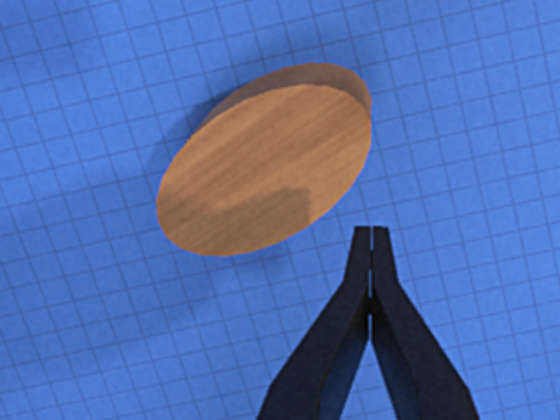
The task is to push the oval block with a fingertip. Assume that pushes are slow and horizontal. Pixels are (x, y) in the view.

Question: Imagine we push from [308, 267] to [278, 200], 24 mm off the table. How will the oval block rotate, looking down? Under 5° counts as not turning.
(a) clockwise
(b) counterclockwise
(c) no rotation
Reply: c
